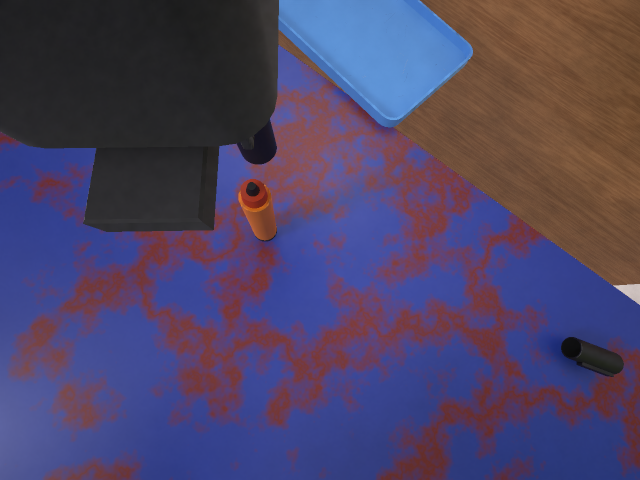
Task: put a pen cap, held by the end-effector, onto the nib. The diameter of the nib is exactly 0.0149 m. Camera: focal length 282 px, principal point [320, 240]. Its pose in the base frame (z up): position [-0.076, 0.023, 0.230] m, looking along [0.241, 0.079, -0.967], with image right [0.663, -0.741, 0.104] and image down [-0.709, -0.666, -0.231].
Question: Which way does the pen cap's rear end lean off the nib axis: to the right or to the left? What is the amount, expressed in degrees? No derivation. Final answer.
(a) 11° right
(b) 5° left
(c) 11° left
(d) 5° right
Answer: b
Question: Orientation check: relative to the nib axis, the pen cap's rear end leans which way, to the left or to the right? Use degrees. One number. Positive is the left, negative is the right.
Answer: 5
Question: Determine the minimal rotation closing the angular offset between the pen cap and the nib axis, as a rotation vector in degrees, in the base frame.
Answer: [4, 4, 0]
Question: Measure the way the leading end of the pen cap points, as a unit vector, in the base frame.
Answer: [0.07, -0.06, -1.00]
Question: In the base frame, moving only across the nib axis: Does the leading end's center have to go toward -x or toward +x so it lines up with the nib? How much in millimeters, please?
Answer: 14 mm -x
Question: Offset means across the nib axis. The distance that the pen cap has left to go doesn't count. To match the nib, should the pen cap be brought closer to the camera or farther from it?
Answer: Closer
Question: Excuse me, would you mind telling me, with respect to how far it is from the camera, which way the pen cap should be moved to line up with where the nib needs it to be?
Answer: Nearer the camera
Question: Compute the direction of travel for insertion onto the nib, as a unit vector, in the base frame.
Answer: [0.00, 0.00, -1.00]
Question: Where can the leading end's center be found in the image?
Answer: [259, 148]
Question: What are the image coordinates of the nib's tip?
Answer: [251, 185]
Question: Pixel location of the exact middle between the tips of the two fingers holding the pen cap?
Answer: [250, 115]
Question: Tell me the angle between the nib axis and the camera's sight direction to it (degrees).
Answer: 25
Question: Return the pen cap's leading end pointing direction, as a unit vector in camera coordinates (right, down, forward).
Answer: [-0.01, 0.22, 0.97]
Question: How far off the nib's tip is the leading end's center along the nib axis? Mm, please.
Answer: 12 mm
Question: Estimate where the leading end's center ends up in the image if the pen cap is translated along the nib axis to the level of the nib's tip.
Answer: [261, 160]
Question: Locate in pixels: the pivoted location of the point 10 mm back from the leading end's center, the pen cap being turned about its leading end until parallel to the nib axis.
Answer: [256, 136]
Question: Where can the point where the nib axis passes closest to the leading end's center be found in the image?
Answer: [248, 175]
